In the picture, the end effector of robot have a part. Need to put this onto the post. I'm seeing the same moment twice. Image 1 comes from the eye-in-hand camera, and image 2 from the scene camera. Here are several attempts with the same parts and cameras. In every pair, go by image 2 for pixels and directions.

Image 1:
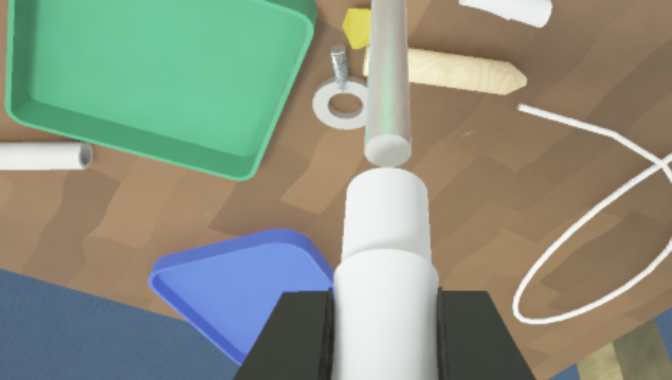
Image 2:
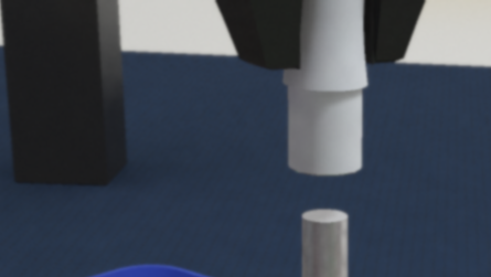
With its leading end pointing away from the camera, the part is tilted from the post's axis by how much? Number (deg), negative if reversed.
0
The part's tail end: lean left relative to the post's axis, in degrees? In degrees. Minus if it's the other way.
0
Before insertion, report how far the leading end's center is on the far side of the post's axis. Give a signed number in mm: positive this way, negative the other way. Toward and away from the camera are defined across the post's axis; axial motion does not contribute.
0

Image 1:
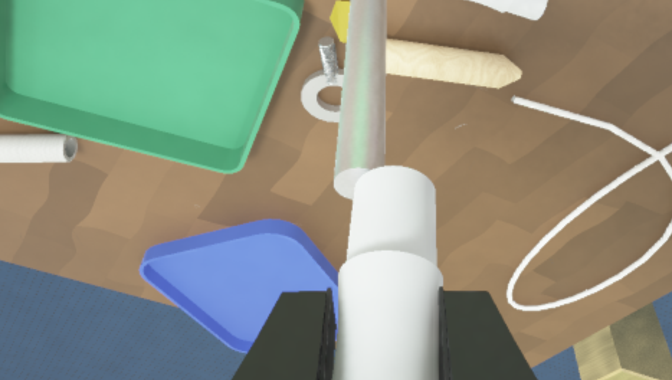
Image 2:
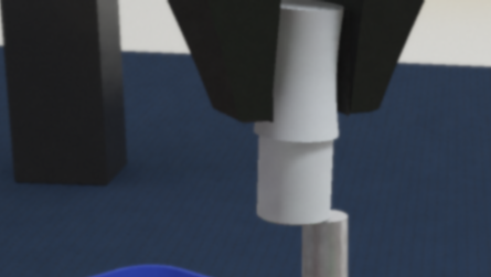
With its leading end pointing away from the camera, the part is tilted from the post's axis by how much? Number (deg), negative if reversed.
-1
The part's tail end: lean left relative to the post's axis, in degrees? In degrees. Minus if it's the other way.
-2
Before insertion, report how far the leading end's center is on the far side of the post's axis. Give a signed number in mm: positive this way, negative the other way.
-2

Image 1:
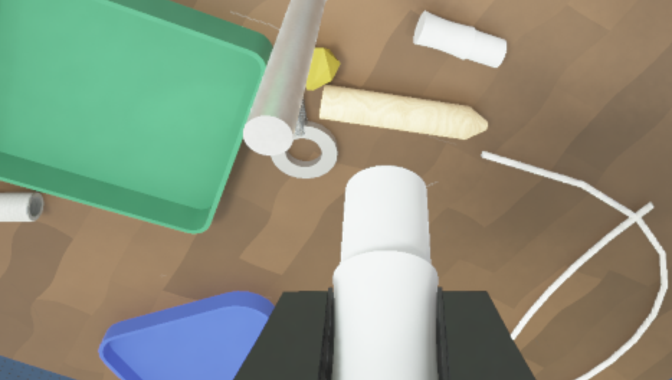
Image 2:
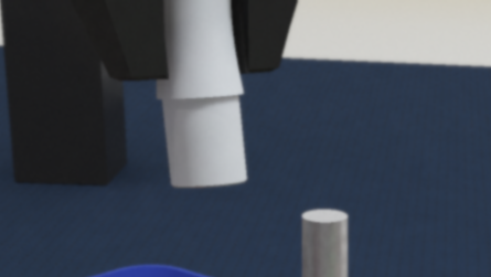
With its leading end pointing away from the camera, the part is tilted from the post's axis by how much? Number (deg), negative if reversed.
-9
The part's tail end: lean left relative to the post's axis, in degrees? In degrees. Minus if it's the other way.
+4
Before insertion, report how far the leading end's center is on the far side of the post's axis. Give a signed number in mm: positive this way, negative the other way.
-3

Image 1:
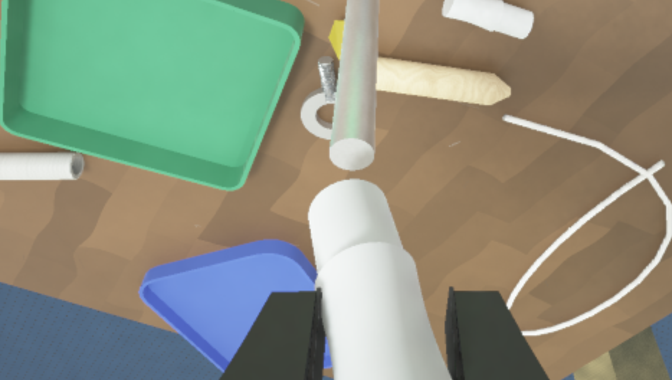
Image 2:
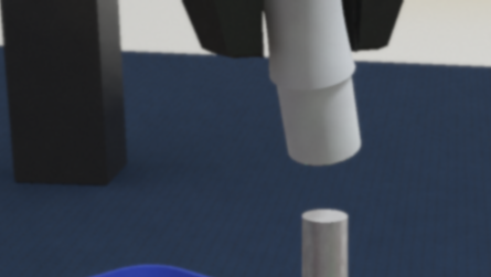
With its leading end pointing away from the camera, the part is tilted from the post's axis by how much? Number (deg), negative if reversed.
+15
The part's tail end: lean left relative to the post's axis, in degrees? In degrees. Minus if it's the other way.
+8
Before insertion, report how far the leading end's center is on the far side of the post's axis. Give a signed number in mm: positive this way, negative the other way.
0

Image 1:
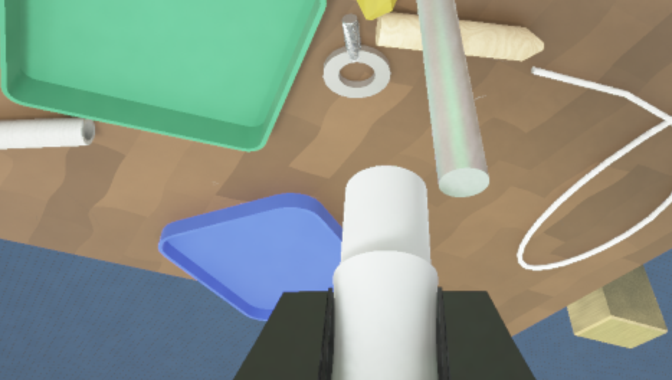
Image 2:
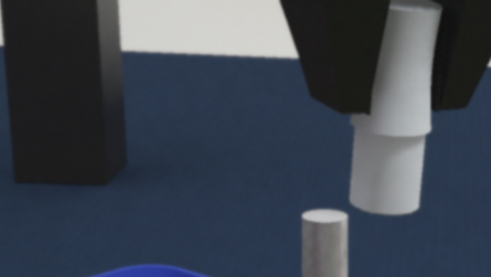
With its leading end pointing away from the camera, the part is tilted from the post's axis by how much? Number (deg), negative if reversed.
+2
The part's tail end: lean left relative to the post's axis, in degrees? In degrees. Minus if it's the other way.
-4
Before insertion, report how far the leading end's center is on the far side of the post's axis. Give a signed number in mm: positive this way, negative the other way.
+7

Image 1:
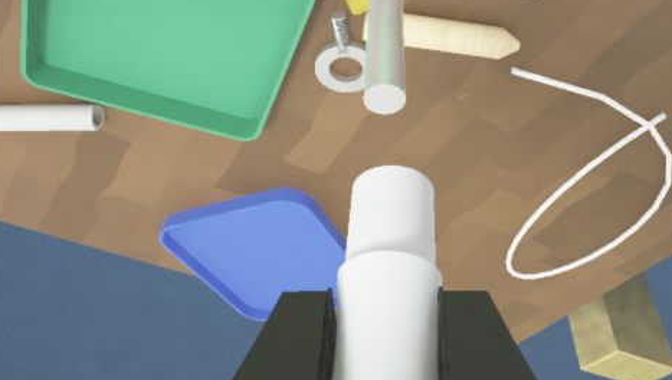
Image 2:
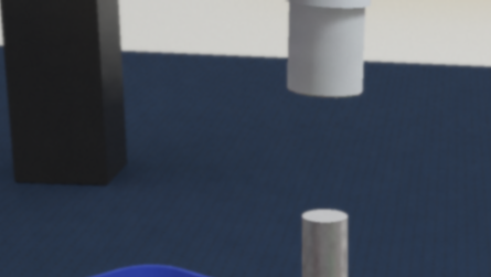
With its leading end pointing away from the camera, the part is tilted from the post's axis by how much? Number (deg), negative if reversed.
-1
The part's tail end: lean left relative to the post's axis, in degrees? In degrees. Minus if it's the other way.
-2
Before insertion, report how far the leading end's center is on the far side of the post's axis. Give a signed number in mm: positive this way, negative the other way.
-4
